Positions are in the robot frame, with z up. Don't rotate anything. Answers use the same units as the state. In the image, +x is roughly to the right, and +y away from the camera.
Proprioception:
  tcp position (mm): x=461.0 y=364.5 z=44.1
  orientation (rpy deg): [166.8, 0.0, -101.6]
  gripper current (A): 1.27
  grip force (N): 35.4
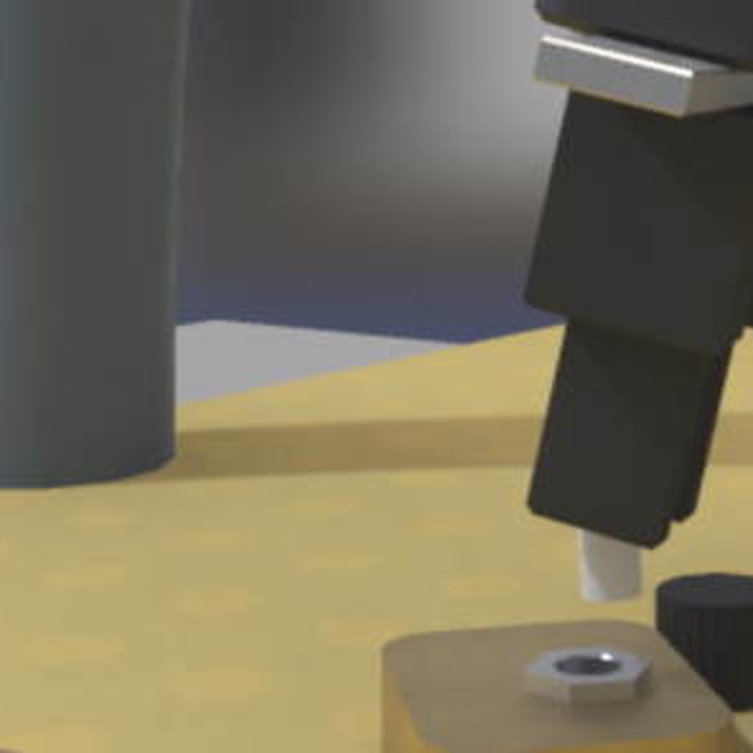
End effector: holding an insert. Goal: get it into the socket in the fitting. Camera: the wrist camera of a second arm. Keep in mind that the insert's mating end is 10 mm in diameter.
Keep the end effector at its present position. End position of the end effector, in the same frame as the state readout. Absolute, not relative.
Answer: x=461.0 y=364.5 z=44.1
